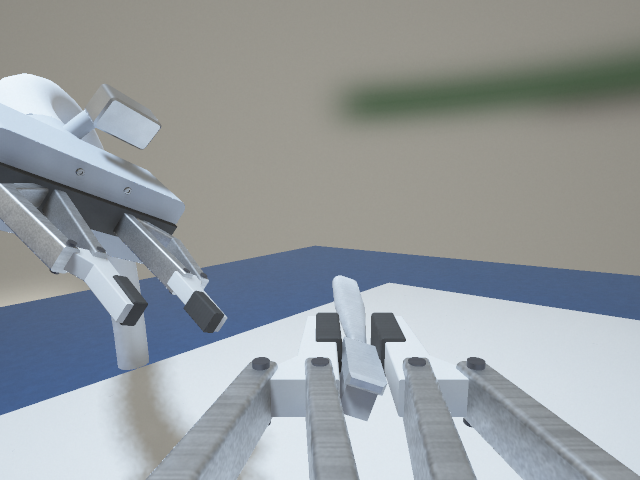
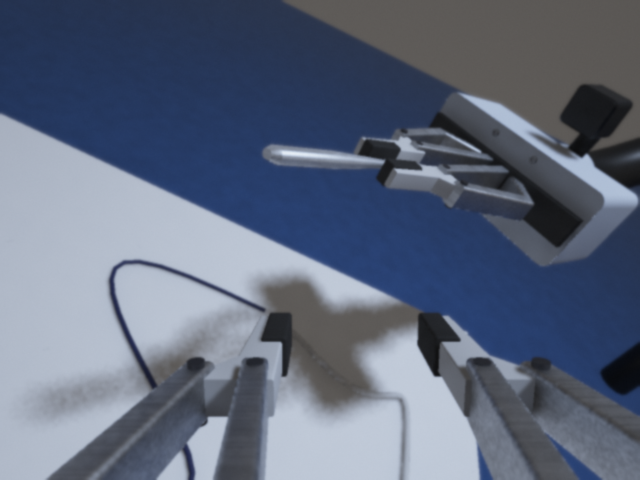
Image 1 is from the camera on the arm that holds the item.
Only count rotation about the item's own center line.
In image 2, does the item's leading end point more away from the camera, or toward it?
toward
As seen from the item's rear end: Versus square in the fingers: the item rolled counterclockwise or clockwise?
clockwise
